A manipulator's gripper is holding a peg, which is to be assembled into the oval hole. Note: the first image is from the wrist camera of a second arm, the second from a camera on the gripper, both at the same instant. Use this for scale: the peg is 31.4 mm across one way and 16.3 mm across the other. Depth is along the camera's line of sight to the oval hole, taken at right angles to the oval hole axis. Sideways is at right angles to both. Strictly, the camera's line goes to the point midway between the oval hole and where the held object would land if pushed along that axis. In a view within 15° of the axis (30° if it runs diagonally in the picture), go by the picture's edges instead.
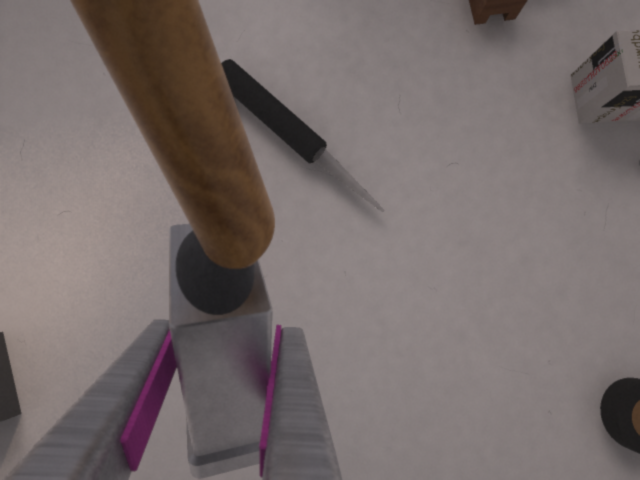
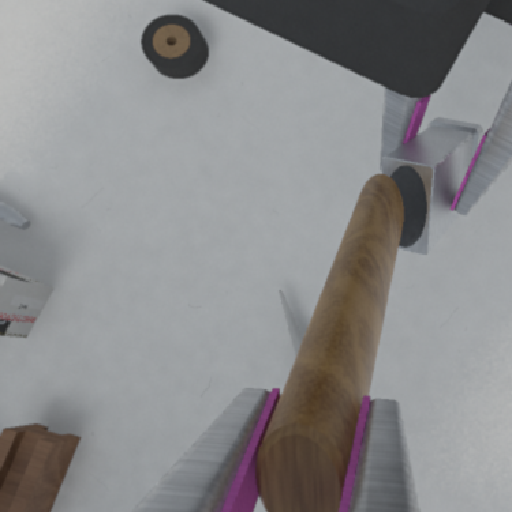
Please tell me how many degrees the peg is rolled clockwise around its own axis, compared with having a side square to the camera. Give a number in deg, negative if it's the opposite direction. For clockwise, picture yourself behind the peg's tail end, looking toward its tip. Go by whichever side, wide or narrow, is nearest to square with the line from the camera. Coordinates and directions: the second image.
-12.2
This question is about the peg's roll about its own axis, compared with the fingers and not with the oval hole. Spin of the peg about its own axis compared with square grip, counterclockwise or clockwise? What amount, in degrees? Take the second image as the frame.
clockwise, 1.0°
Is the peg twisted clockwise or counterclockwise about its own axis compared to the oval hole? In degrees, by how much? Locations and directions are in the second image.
clockwise, 0.8°
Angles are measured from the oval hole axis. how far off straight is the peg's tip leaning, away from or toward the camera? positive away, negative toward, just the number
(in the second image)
+11.1°
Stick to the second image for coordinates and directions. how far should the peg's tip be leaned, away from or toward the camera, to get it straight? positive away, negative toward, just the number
-11.1°
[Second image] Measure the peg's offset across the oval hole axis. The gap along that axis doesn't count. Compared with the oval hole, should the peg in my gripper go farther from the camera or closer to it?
It should go closer to the camera.
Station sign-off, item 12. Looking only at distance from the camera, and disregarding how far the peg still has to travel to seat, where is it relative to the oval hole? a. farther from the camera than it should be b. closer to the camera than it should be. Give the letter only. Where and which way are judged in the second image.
a
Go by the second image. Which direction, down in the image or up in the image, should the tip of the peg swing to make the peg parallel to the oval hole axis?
down
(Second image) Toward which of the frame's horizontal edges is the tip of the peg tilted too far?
Toward the top edge
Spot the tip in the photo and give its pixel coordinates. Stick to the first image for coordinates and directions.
(238,224)
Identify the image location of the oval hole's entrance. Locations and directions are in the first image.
(215,263)
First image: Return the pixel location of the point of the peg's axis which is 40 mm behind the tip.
(147,19)
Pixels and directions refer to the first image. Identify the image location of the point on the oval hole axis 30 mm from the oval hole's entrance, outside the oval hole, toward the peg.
(204,133)
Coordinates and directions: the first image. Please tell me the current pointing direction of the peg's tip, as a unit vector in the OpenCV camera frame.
[0.21, 0.75, 0.62]
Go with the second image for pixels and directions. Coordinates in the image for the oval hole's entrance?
(405,208)
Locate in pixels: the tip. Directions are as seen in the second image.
(380,215)
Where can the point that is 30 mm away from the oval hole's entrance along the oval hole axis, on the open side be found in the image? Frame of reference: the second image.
(368,241)
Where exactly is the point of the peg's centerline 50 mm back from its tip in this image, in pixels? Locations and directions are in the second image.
(357,293)
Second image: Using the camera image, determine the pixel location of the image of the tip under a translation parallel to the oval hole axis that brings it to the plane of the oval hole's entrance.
(391,205)
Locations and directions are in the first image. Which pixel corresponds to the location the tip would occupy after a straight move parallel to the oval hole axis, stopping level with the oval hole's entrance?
(239,259)
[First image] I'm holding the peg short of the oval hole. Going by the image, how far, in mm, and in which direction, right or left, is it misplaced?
5 mm, right
